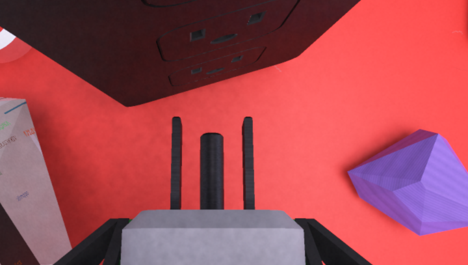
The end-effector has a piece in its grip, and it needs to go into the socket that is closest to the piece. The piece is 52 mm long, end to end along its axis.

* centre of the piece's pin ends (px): [212, 127]
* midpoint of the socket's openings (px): [225, 32]
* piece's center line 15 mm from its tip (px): [212, 206]
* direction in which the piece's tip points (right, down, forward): [0.00, -0.96, 0.28]

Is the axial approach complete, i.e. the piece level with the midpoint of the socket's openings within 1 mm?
no
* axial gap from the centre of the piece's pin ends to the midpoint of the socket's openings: 19 mm
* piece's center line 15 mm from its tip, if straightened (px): [234, 202]
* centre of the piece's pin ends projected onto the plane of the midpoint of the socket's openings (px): [183, 33]

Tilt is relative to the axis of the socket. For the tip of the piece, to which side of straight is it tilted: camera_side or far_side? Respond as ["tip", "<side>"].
["tip", "far_side"]

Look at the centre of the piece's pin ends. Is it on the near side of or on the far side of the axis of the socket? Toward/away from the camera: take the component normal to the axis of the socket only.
near side

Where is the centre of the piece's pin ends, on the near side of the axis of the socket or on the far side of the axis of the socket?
near side

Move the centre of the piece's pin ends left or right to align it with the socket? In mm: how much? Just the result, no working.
8 mm right

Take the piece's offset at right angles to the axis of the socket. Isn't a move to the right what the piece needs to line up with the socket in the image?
Yes

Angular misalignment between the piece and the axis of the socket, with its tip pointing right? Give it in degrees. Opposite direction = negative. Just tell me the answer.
16

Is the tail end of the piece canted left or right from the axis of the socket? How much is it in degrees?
16 degrees left
